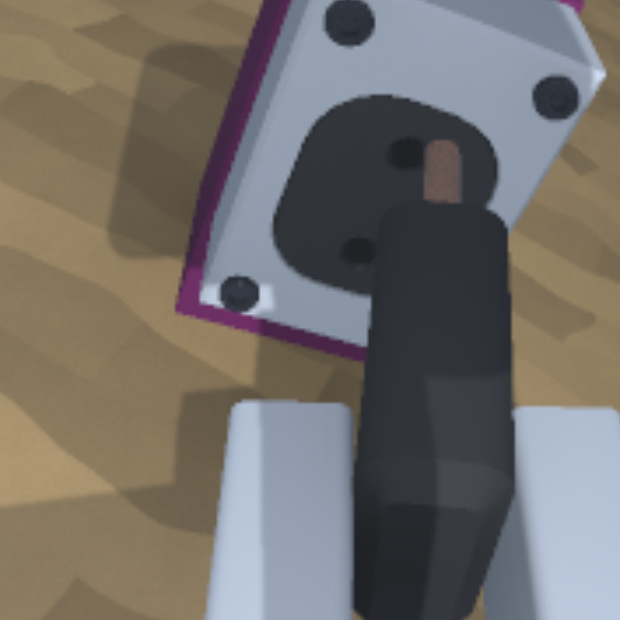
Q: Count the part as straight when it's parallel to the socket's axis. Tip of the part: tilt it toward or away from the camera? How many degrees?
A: Away, 4°
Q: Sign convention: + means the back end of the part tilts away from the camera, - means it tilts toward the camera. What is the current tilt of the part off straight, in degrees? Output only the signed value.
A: +4
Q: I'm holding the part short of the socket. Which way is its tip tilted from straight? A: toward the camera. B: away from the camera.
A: A
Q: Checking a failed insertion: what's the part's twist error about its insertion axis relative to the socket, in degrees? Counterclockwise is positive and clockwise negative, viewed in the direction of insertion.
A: 20°
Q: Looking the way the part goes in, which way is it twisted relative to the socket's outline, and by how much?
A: Counterclockwise, 20°
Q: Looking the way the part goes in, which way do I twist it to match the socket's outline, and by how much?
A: Clockwise, 20°
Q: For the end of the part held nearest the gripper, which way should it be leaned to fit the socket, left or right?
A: right
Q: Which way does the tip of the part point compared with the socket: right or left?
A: Right
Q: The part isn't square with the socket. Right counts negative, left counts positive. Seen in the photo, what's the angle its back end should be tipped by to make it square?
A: -6°
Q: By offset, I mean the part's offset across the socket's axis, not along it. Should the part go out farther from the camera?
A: Yes
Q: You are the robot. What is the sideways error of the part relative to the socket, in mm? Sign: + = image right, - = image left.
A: +7.5 mm
